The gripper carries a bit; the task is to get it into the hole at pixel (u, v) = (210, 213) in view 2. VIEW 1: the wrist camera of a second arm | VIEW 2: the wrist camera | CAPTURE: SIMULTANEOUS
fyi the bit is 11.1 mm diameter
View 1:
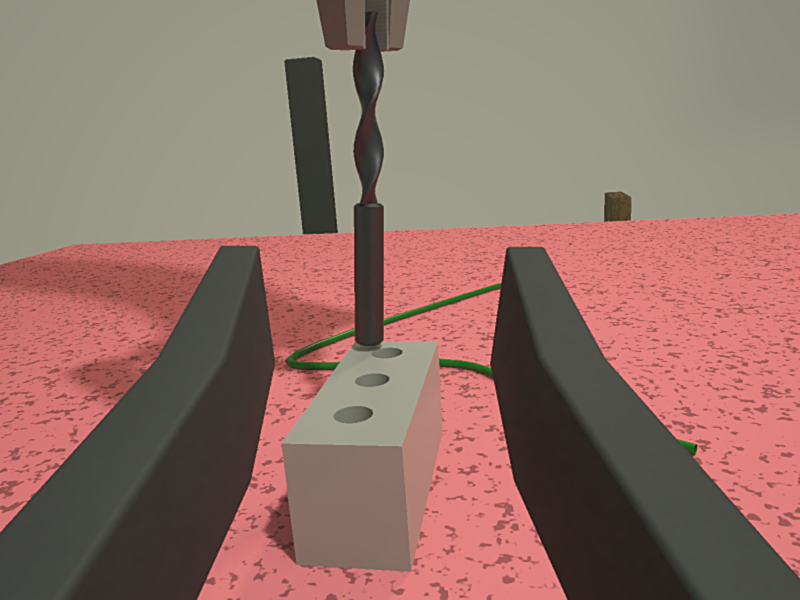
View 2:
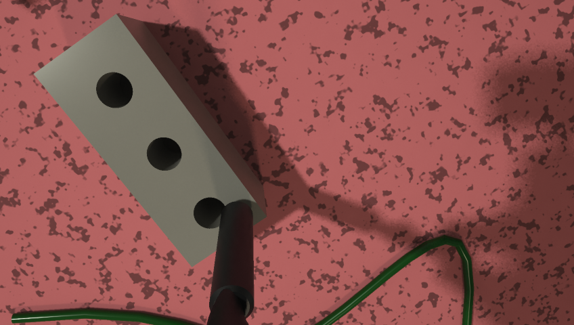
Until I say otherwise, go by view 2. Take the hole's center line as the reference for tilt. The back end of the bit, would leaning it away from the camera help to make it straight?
No

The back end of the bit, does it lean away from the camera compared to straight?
Yes

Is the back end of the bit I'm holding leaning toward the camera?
No.

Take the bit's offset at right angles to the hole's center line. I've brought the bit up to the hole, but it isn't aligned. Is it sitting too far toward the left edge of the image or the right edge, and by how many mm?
The right edge, 9.4 mm

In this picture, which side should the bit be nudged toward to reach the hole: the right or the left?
It should be nudged toward the left.

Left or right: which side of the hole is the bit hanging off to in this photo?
right
